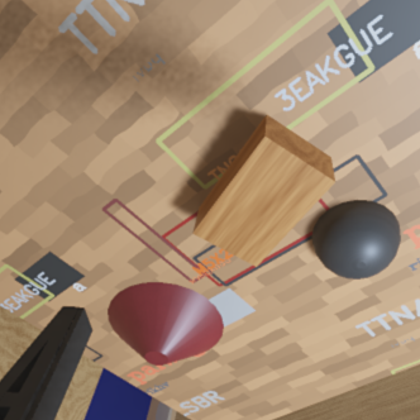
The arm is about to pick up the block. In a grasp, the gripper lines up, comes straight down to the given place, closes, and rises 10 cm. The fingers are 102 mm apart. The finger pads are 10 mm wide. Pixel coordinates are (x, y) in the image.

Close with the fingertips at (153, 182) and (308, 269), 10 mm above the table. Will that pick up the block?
Yes.
